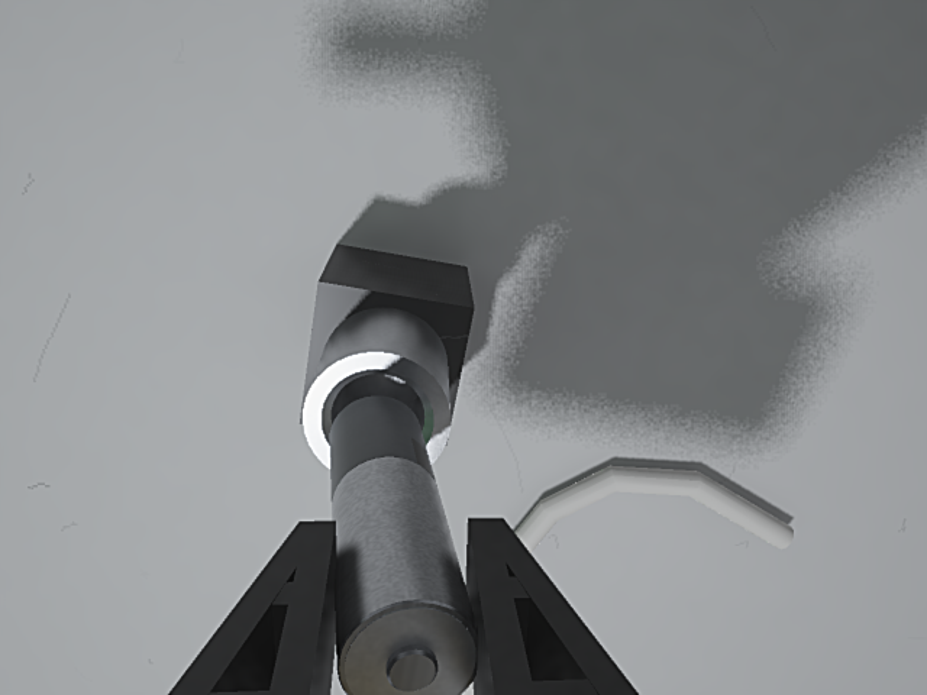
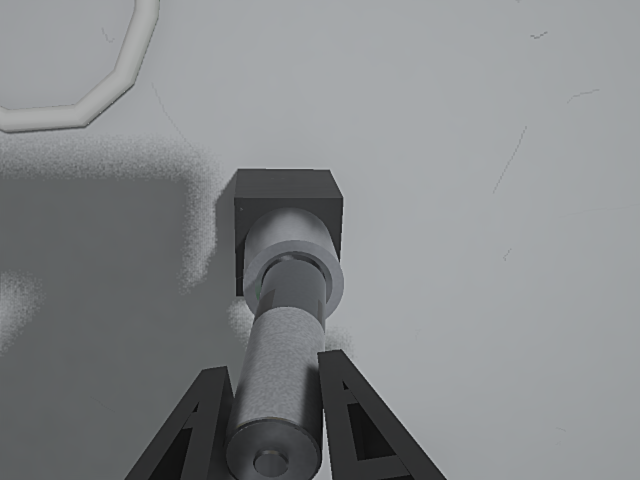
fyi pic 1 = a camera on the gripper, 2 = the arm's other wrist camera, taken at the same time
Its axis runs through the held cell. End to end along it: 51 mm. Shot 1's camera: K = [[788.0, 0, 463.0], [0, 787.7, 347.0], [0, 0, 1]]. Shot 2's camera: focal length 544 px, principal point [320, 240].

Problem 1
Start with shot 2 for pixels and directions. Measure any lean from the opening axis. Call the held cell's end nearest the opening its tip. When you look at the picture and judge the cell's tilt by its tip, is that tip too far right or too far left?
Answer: The tip is too far right.
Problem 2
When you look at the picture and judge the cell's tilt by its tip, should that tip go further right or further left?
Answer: The tip should go further left.
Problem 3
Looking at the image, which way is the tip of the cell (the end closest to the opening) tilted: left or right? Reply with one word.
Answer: right
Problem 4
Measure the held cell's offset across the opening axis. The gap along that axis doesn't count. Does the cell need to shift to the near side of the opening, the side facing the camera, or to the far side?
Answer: far
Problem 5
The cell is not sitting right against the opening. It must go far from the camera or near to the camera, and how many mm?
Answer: Far from the camera, by 1.4 mm.
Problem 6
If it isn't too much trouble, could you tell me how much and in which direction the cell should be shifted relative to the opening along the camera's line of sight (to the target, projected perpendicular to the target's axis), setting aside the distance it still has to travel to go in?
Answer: 1.4 mm away from the camera
